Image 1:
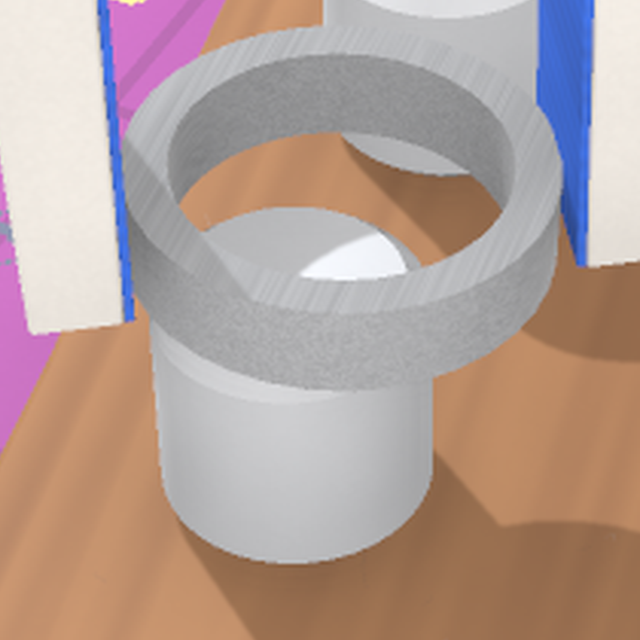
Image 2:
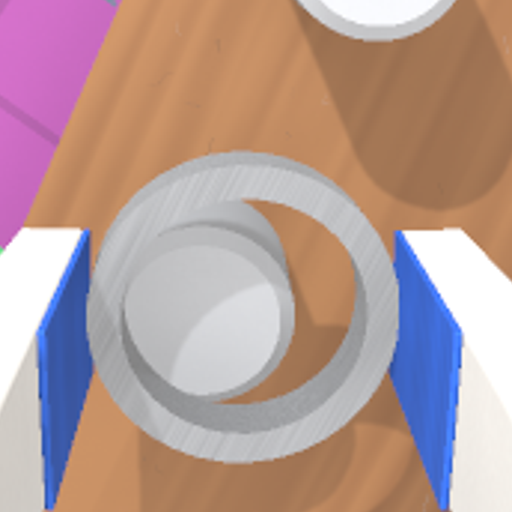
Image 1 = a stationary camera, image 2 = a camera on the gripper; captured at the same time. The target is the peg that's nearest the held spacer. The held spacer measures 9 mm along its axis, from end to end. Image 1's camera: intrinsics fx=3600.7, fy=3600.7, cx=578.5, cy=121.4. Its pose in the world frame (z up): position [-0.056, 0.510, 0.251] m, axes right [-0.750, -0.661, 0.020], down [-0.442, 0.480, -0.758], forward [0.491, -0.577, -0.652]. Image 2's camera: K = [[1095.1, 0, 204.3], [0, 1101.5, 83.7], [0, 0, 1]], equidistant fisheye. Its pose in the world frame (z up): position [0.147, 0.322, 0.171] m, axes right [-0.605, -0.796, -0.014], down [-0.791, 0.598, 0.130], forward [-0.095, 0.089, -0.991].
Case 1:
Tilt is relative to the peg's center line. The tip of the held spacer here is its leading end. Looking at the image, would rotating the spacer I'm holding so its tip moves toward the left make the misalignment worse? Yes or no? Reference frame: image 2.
Yes

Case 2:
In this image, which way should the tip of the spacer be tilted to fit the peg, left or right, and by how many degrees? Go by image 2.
Right, 2 degrees

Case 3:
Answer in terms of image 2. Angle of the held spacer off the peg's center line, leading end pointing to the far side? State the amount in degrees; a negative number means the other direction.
1

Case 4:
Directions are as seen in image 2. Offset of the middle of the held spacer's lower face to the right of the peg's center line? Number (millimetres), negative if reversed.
5.0

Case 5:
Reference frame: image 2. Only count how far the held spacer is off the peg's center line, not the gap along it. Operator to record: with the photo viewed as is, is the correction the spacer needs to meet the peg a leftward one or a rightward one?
Leftward

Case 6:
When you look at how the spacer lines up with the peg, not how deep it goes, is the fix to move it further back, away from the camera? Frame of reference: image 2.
Yes
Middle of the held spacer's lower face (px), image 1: [340, 242]
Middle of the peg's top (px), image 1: [289, 286]
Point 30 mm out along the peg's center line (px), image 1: [277, 17]
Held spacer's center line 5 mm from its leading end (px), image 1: [341, 199]
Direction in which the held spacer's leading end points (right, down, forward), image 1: [-0.06, 0.77, 0.64]
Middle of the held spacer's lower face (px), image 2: [240, 297]
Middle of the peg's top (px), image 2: [201, 322]
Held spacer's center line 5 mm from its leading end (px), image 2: [242, 309]
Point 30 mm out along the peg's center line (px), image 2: [196, 419]
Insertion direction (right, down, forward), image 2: [0.01, -0.13, 0.99]
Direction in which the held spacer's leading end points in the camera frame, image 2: [-0.03, -0.12, 0.99]
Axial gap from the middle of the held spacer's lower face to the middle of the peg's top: 1.0 mm
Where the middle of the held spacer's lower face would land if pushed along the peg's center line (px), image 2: [239, 294]
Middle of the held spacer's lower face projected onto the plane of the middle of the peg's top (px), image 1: [340, 250]
